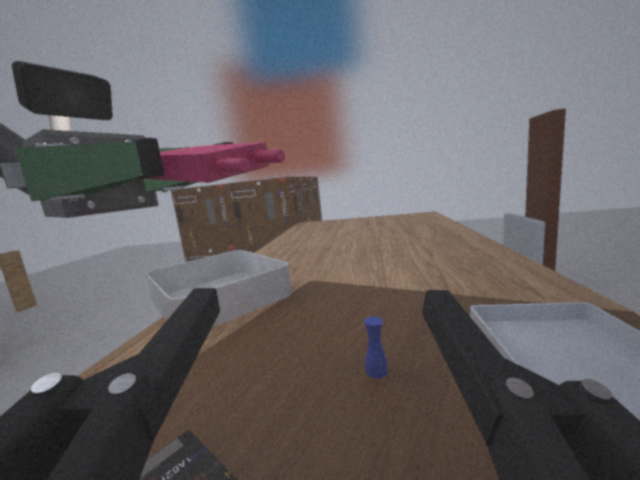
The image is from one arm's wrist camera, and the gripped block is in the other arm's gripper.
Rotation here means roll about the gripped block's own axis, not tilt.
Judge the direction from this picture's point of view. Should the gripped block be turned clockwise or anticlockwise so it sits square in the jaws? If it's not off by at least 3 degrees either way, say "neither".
clockwise

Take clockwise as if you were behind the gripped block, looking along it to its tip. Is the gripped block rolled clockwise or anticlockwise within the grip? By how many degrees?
clockwise, 10 degrees

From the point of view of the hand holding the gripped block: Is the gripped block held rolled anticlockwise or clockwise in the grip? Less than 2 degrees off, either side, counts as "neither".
clockwise

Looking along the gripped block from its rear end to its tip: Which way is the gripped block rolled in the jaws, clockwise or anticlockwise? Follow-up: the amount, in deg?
clockwise, 10 degrees
